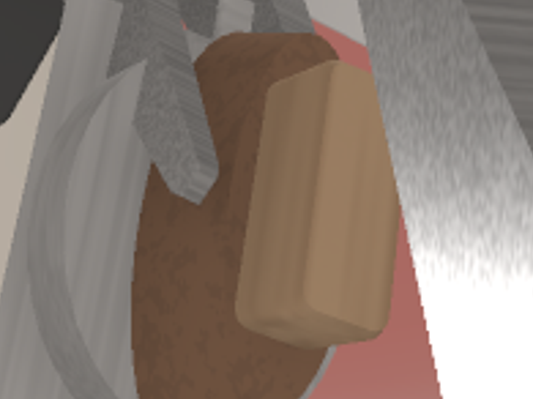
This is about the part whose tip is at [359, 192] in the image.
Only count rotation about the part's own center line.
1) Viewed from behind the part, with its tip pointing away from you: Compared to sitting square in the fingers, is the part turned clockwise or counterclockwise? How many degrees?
Clockwise, 5 degrees
